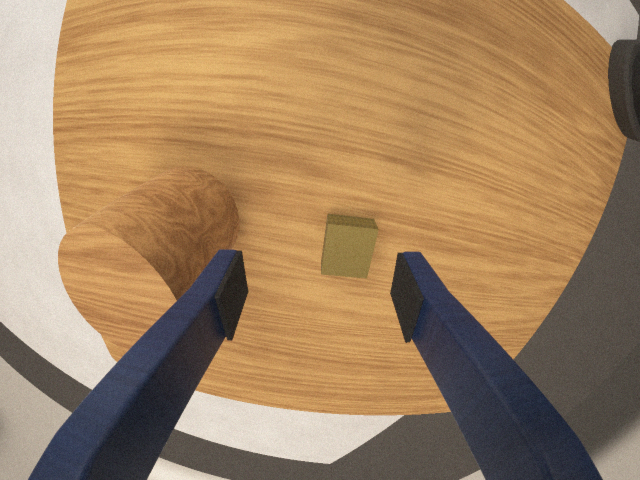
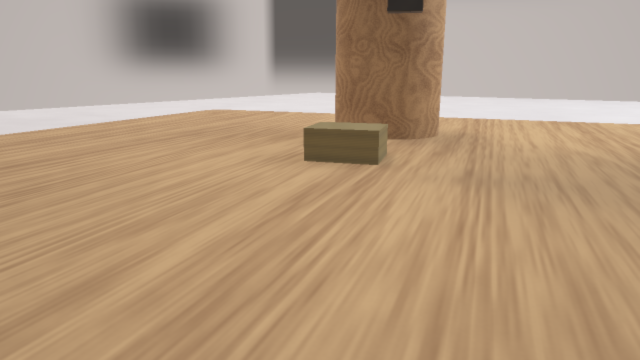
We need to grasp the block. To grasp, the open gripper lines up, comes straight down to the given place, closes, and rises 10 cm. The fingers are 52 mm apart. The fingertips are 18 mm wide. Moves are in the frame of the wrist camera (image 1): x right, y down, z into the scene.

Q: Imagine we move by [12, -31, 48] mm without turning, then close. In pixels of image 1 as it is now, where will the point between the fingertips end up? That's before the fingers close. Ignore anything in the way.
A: [342, 202]

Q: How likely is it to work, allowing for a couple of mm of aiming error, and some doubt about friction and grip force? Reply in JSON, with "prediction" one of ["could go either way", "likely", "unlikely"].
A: {"prediction": "unlikely"}
